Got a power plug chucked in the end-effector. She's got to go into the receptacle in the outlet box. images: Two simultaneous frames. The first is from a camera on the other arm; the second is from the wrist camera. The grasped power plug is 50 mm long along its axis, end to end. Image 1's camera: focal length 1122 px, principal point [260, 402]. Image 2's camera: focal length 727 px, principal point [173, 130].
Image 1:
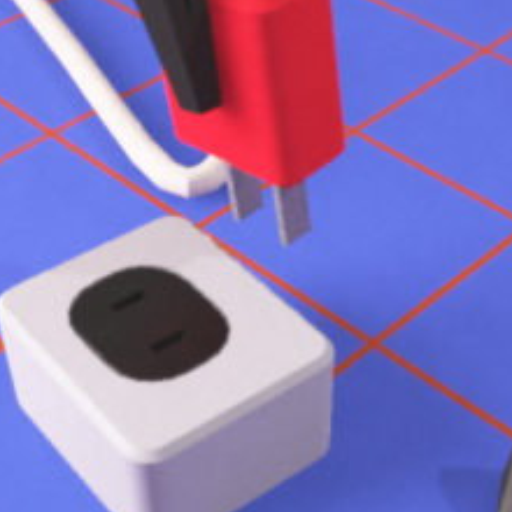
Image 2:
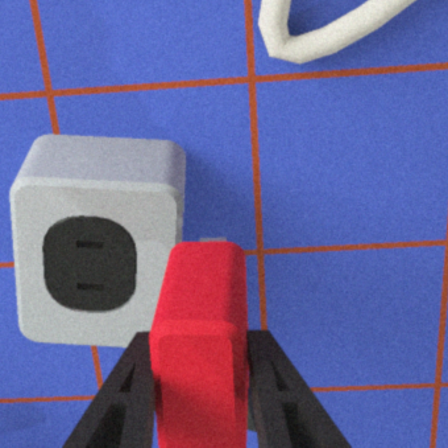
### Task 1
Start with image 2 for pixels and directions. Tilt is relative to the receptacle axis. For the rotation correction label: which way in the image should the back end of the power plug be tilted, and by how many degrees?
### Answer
Right, 5°

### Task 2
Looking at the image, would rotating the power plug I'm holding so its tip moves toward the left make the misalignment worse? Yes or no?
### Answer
No

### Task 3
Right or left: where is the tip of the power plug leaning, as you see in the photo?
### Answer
right

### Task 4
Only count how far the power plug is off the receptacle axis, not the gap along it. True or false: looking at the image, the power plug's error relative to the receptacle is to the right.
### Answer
True

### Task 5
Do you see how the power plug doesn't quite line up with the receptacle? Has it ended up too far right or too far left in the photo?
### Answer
It's ended up too far right.

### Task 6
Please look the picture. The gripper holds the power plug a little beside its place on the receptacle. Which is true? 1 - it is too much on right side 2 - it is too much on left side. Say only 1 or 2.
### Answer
1

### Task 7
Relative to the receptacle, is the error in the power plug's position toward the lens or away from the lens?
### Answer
Toward the lens

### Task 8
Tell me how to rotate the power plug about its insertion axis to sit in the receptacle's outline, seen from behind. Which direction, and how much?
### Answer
Clockwise, 6 degrees

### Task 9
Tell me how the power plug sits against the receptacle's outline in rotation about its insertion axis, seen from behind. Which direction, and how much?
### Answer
Counterclockwise, 6 degrees

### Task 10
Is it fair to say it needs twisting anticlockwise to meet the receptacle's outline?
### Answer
No

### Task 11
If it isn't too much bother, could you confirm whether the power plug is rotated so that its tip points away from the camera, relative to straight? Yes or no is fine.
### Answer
Yes

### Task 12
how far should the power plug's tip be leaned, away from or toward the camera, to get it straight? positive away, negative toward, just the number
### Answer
-6°
